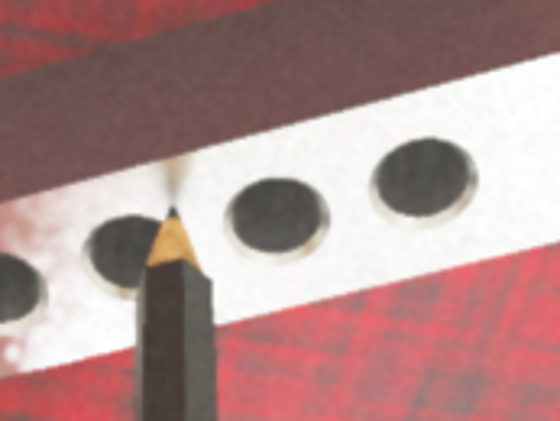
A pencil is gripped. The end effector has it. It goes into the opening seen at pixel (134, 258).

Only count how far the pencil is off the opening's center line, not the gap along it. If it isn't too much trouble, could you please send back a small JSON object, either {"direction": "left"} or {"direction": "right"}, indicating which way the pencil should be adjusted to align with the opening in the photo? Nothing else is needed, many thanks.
{"direction": "left"}
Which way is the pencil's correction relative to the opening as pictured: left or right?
Left
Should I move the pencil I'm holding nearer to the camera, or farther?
I should move it farther.
